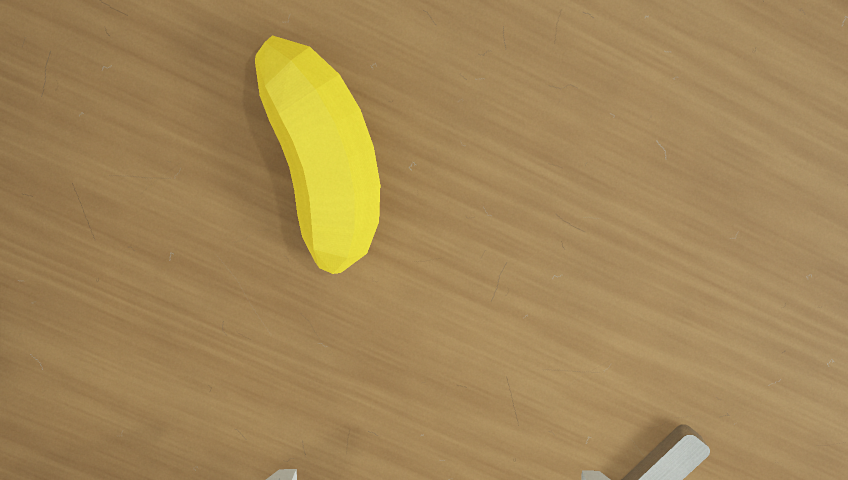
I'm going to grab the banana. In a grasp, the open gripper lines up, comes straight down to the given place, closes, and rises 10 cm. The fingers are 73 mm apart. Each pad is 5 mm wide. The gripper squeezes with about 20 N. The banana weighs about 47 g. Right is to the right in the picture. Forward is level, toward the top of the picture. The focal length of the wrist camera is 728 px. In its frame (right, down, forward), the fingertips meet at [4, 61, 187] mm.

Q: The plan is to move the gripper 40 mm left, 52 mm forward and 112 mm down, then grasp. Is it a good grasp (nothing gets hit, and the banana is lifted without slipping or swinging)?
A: Yes.

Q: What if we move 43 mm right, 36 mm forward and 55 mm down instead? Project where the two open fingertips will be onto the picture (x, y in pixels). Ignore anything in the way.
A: [459, 275] and [692, 275]

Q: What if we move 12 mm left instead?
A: [250, 477] and [534, 478]

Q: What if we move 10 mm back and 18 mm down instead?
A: [310, 470] and [567, 471]

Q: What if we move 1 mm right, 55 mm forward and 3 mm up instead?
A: [287, 279] and [602, 279]

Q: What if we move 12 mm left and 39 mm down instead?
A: [281, 402] and [517, 403]

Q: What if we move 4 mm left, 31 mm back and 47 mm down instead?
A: [315, 473] and [536, 474]
